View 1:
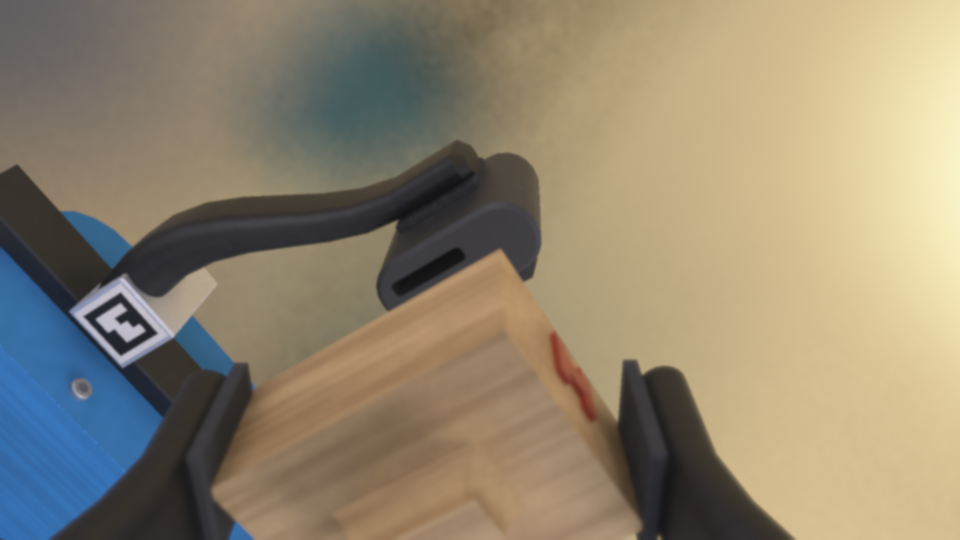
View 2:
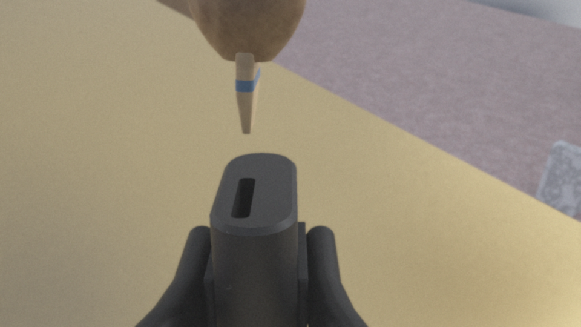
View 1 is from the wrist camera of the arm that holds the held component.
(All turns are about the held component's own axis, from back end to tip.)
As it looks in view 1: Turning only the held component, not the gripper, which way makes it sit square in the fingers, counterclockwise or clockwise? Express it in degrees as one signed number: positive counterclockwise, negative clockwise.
-31.6

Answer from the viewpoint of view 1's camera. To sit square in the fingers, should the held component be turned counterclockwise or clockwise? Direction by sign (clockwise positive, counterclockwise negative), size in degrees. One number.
31.6

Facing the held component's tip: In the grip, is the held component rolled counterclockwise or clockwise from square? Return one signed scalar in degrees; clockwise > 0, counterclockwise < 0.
31.6
